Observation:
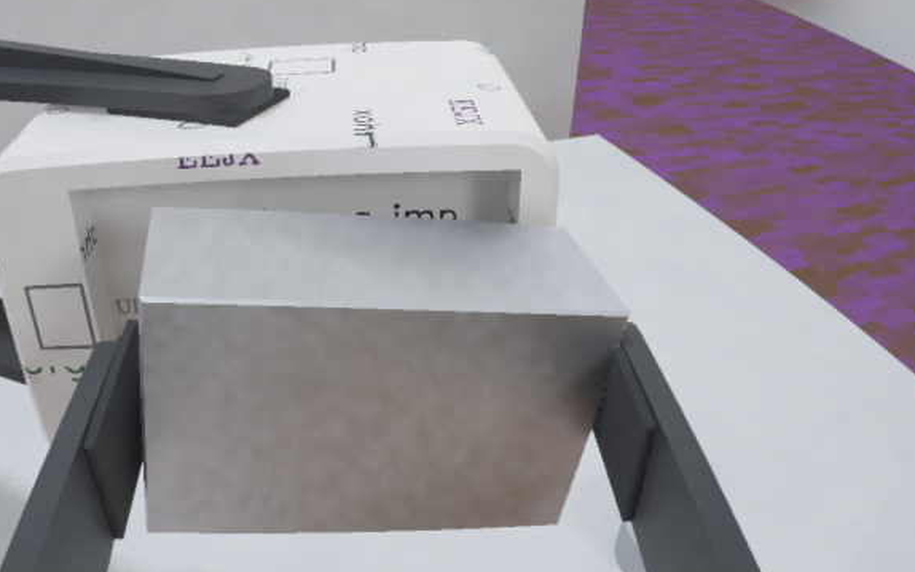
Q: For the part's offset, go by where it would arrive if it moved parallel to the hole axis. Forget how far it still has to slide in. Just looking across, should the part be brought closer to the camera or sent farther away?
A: farther away

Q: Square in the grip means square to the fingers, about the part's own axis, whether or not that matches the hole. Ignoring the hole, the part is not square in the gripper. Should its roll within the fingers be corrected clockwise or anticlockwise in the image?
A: Anticlockwise

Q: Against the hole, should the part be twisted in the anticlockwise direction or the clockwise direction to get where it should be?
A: anticlockwise

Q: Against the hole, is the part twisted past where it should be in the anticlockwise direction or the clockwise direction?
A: clockwise

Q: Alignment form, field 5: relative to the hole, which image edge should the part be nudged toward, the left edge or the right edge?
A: Left edge

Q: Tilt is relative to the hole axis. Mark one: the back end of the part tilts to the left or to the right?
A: right

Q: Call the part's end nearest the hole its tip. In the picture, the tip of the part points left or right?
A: left

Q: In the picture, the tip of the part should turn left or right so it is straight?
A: right
